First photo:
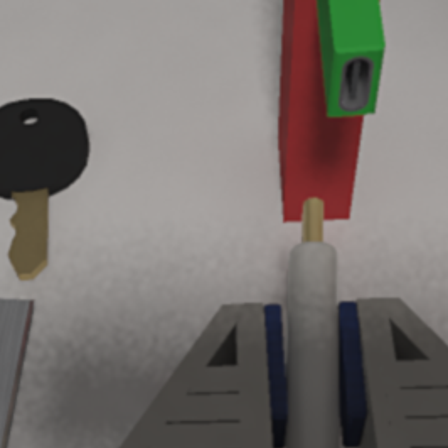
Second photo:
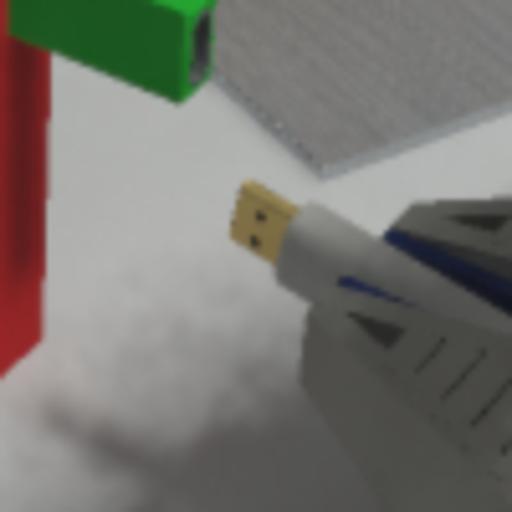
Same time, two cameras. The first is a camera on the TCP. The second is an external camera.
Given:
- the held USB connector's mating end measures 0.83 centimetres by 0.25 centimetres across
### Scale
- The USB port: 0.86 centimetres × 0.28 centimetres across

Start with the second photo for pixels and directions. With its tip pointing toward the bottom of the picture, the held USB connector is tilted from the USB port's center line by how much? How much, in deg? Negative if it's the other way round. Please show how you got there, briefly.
Tip at (239, 208)
10 mm back along its center line: (317, 255)
If it were straight, that would be at (322, 244)
The difference has a component of 12.6 px toward the bottom of the picture
At about 9.67 px/mm, that's 12.6 / 9.67 = 1.3 mm
Its tail end leans asin(1.3 / 10) = 7° that way, so its tip points toward the top of the picture
Final answer: -7

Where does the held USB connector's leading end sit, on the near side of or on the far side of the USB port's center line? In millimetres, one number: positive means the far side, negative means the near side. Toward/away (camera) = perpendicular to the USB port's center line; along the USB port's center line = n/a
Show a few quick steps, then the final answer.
The second photo: tip at (239, 208), USB port at (200, 47)
The first photo: tip at (312, 213), USB port at (355, 84)
Let g be the gap along the axis, d the offset away from the second photo's camera, and s the offset downward in the second photo
s ≈ 14.0 mm
In the second photo it looks 10.1 mm out along the axis: 0.92 g + 0.4 d - 0.01 s = 10.1
In the first photo it looks -7.4 mm across the axis (right is positive): 0.64 d - 0.77 s = -7.4
Solving: g = 8.8 mm, d = 5.3 mm
Final answer: 5.3
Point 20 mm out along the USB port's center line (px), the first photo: (370, 212)
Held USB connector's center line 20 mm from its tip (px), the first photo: (311, 351)
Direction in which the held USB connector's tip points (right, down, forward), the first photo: [0.09, -0.92, 0.37]
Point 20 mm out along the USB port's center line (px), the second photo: (370, 115)
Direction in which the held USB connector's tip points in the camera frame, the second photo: [-0.73, -0.48, 0.48]
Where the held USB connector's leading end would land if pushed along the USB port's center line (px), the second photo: (167, 177)
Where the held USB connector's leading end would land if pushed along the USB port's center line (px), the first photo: (307, 161)

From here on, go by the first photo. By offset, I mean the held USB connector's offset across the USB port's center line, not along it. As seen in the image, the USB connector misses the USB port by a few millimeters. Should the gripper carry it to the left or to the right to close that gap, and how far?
To the right, 6.9 mm
